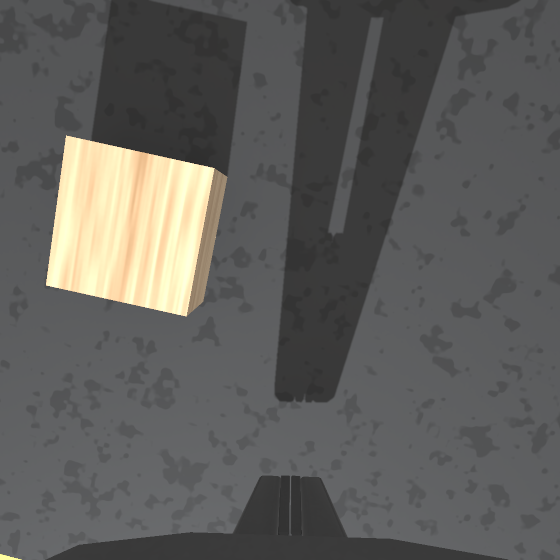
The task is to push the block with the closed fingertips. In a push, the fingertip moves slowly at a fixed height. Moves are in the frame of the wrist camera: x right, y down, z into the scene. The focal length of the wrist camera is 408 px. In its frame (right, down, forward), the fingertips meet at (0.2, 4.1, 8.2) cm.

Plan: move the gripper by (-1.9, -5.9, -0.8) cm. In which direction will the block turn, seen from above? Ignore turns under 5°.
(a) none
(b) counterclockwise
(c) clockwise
b
